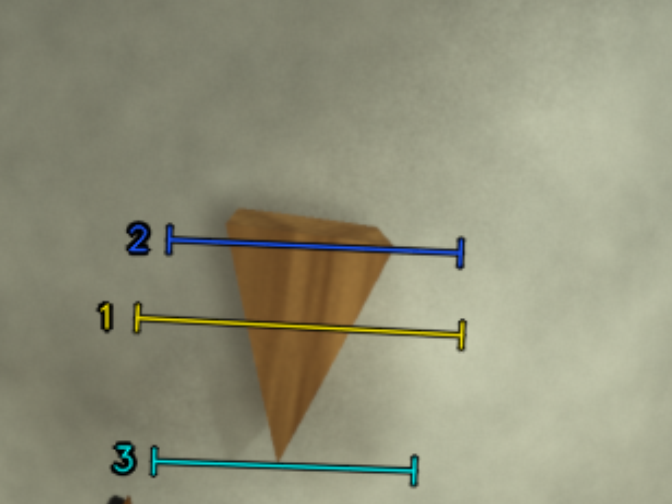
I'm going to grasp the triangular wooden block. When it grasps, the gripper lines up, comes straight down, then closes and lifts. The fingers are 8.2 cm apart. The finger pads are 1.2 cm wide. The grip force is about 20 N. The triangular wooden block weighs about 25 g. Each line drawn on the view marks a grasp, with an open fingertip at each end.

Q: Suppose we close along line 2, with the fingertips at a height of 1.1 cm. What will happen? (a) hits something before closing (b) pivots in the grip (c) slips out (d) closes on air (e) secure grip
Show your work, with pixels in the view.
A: Open fingertips: (169, 239) and (460, 253)
Way in: clear.
The fingers overlap it by 2.0 cm from their tips.
Width at the pads: 3.9 cm
Once gripped, the pads press on it about 5° from head-on.
Weight: about 25 g
Center of mass: (298, 301), 1.7 cm horizontally from the middle of where it's gripped
The pads can hold that.
Answer: e
